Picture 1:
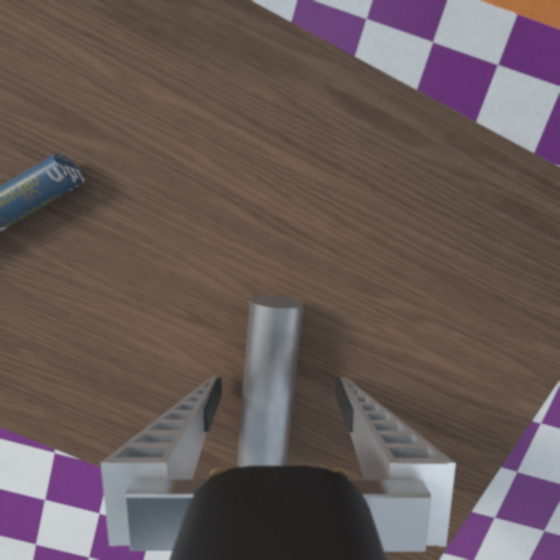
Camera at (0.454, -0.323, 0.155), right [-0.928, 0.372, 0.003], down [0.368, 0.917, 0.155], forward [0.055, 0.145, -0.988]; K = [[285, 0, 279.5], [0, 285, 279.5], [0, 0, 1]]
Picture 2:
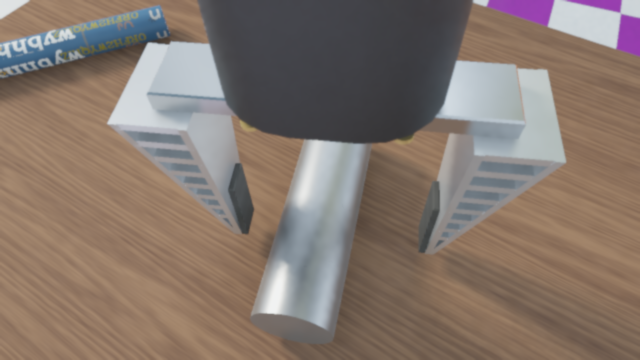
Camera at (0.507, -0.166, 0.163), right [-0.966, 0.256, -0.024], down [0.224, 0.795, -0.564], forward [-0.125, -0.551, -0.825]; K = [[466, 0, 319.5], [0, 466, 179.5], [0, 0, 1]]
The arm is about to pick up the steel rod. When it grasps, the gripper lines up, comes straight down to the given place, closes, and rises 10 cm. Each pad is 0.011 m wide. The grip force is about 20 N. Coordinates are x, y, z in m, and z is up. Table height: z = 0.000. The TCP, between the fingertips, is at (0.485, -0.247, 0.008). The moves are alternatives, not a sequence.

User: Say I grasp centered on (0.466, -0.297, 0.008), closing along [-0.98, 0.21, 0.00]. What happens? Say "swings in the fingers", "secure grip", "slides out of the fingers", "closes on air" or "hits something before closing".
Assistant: slides out of the fingers

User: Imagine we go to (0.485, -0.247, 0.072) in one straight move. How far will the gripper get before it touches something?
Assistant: All the way

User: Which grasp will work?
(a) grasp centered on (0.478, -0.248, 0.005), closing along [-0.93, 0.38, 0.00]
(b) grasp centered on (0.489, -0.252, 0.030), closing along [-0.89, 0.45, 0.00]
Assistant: (a)

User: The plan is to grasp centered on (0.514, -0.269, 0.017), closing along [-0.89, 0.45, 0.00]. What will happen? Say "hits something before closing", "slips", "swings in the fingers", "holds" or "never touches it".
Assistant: hits something before closing

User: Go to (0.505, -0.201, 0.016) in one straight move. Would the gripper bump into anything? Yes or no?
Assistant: No

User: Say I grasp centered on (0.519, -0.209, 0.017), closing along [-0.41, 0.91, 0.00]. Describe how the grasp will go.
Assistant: A finger catches its edge, and pushes it aside.

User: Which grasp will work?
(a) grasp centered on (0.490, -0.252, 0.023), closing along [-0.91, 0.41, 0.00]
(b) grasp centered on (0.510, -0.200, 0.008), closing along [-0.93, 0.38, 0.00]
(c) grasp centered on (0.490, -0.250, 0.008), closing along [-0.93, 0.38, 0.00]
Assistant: (c)
